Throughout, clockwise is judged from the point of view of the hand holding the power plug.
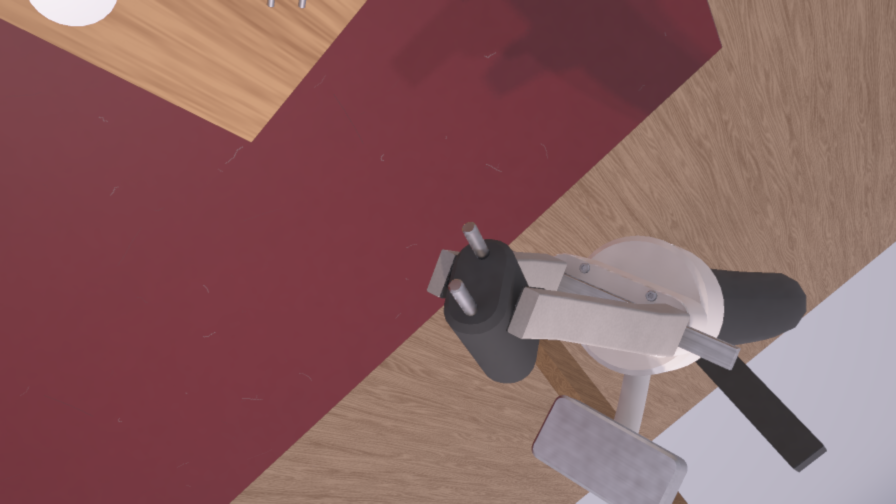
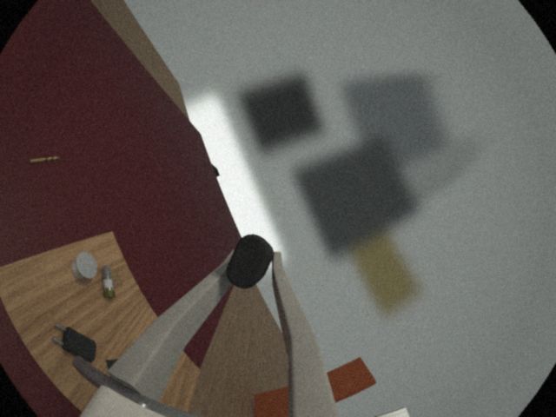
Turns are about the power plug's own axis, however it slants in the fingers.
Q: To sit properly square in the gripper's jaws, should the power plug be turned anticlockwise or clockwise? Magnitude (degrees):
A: Anticlockwise, 22.3°
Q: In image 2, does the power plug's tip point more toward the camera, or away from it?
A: Away
